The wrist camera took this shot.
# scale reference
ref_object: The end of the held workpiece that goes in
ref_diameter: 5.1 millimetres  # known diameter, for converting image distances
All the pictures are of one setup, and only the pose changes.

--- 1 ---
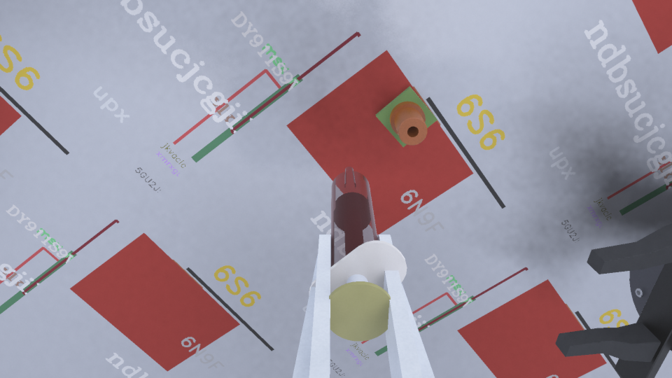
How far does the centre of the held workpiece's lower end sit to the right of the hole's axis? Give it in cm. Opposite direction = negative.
-3.5
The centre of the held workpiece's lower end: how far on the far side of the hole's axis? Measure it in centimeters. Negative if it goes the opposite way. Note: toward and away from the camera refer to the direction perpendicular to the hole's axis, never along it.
0.4
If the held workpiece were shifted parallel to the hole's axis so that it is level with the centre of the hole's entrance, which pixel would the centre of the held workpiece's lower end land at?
x=348, y=156
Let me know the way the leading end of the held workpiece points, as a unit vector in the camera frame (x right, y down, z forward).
[0.00, -0.42, 0.91]

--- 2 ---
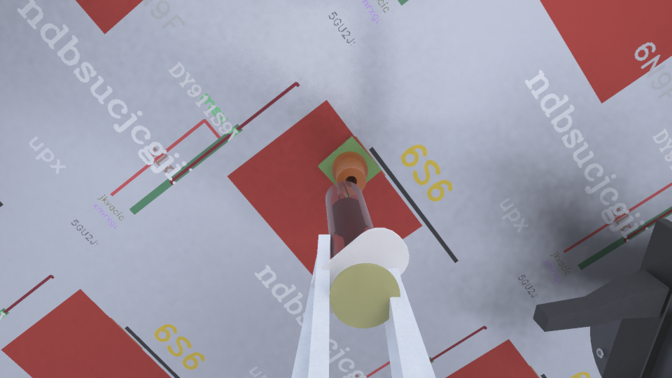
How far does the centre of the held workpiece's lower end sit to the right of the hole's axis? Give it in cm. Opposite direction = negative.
-0.5
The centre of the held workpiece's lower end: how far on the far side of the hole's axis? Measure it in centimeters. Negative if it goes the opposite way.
0.1
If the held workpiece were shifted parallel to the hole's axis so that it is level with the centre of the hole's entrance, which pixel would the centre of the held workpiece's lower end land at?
x=341, y=184
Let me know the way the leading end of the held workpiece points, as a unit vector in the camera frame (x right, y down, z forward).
[-0.05, -0.31, 0.95]

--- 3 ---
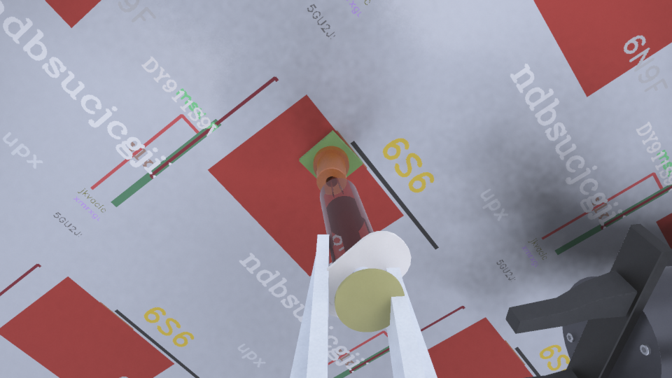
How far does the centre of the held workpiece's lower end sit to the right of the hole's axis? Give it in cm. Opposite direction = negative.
0.1
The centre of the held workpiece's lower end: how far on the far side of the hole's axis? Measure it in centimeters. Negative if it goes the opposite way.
-0.1
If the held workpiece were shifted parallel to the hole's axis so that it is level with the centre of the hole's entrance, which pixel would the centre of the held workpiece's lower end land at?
x=334, y=180
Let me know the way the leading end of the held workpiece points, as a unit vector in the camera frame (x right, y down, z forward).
[-0.10, -0.34, 0.94]

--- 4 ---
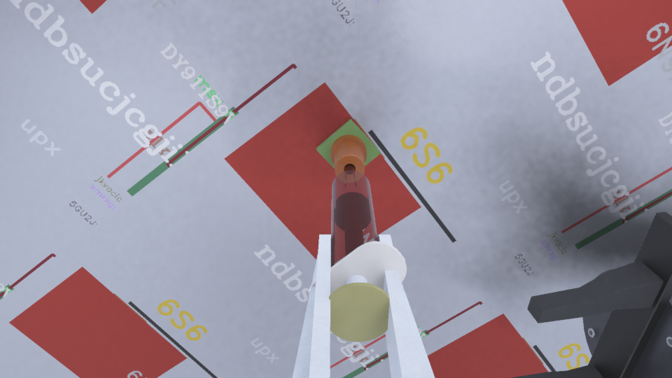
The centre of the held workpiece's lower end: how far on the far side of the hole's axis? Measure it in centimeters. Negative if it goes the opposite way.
0.0
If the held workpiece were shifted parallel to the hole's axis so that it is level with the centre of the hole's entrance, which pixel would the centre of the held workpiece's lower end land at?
x=349, y=168
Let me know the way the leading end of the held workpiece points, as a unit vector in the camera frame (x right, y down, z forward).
[0.00, -0.42, 0.91]

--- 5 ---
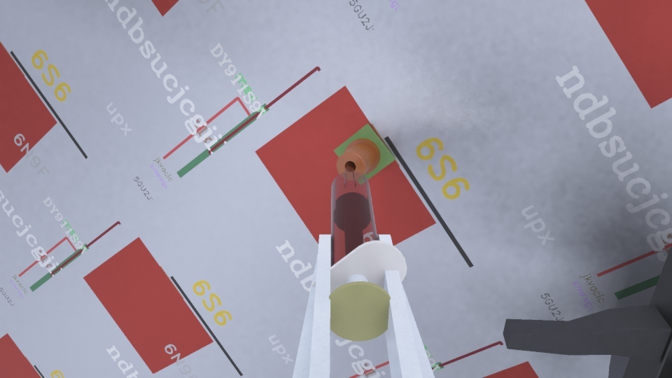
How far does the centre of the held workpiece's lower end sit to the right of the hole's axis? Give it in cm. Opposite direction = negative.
0.1
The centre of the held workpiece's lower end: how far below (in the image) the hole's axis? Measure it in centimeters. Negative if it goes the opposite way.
0.0
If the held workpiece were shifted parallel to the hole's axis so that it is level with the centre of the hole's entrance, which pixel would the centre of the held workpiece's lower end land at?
x=353, y=167
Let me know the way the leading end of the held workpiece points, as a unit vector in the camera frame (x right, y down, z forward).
[0.00, -0.42, 0.91]

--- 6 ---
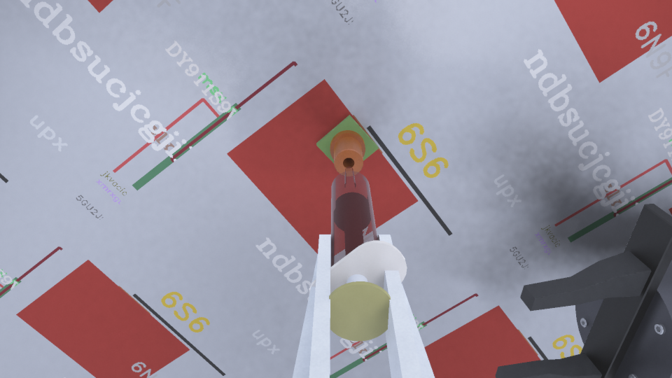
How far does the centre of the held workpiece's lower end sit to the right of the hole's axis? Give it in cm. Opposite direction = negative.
0.0
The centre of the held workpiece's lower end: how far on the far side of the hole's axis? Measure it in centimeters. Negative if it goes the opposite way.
0.0
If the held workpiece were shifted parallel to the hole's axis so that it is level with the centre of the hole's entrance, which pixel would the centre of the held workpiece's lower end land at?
x=348, y=163
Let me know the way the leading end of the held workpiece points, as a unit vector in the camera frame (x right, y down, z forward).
[0.00, -0.42, 0.91]
